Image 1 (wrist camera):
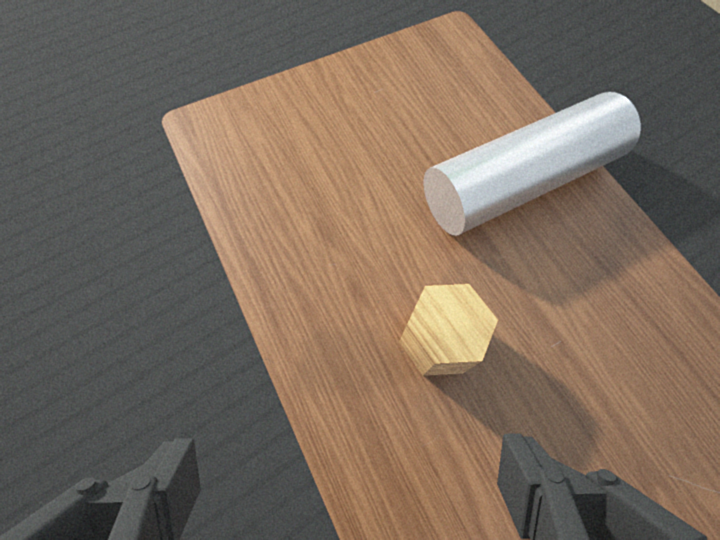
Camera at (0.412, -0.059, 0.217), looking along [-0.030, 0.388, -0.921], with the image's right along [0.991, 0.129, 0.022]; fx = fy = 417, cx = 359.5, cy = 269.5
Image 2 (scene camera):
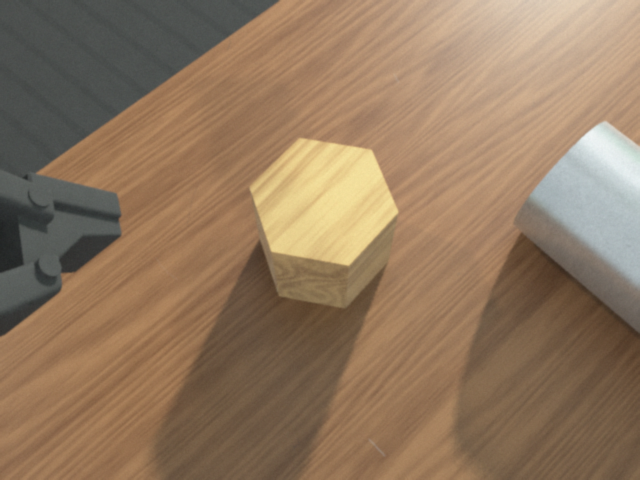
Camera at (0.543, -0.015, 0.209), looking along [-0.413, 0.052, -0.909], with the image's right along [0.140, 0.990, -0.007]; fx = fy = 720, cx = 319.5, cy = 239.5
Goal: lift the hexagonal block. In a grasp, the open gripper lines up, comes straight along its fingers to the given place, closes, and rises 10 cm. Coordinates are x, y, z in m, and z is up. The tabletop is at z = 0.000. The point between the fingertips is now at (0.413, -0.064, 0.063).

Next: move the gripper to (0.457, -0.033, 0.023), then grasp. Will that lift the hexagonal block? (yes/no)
no
